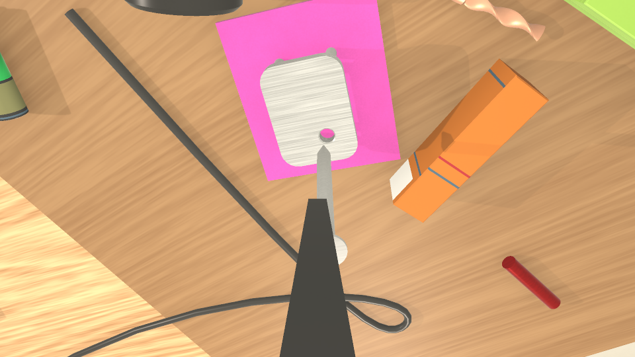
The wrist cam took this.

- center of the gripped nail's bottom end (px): (323, 146)
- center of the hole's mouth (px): (326, 136)
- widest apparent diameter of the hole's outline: 15 px
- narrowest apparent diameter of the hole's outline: 14 px
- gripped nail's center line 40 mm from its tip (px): (324, 197)
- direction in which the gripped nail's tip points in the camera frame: [0.00, -0.51, 0.86]
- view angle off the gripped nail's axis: 27°
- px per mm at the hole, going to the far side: 2.0
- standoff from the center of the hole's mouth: 8.3 mm
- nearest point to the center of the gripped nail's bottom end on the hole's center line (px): (326, 144)
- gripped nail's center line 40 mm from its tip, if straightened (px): (317, 198)
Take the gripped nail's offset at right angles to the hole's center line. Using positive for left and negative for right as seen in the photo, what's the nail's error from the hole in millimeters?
+1.0 mm
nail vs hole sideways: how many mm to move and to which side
1.0 mm, right
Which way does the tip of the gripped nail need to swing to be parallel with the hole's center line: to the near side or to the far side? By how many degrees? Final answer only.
near side, 1°
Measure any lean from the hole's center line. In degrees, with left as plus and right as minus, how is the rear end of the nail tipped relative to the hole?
-4°
